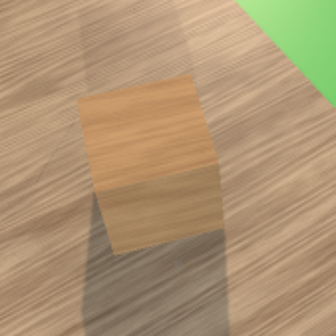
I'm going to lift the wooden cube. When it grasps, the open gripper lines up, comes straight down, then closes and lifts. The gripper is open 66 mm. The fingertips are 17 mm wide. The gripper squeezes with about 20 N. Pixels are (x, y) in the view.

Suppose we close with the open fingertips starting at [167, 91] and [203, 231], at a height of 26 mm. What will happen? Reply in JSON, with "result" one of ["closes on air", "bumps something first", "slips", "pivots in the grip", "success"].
{"result": "success"}
